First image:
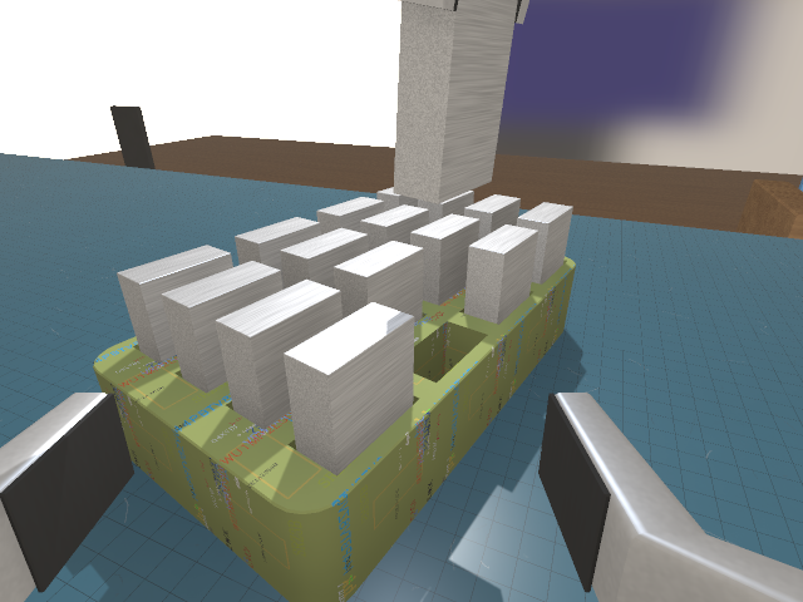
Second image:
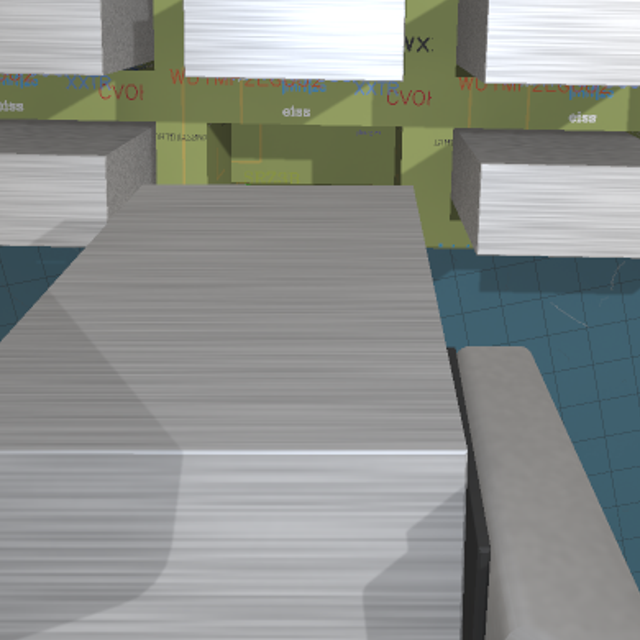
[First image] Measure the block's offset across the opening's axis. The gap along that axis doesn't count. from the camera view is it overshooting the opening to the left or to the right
to the left
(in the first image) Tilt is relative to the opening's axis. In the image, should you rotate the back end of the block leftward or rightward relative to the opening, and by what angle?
Leftward, 3.0°
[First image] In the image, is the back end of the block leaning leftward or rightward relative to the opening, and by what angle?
Rightward, 3.0°
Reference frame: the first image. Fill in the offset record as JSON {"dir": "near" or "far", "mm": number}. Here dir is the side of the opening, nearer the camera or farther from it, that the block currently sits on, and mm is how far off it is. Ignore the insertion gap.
{"dir": "far", "mm": 1}
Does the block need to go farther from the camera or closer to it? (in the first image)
Closer to the camera, by 1 mm.
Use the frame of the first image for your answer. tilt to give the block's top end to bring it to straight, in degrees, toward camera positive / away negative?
-1.7°
